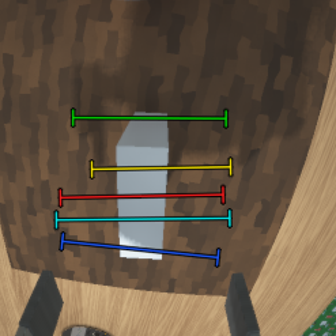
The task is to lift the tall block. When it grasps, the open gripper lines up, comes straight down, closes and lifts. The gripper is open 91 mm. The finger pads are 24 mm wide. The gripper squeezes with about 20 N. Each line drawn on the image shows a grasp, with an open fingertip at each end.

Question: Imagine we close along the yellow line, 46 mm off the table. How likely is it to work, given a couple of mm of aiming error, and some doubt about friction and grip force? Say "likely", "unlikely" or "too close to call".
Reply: likely
